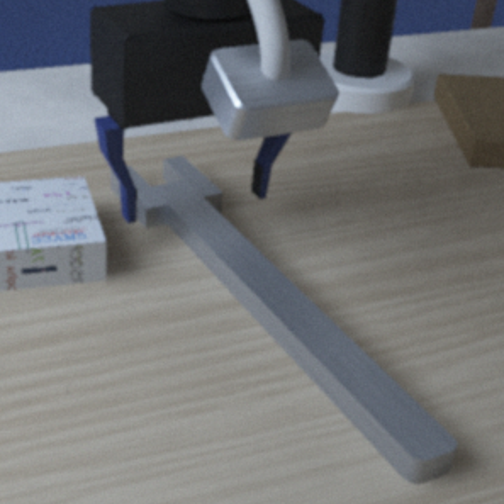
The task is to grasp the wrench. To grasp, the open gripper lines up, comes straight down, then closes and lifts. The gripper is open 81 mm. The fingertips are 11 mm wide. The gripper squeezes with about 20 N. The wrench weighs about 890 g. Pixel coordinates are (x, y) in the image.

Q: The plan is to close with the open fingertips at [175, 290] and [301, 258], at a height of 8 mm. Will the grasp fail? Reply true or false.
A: false
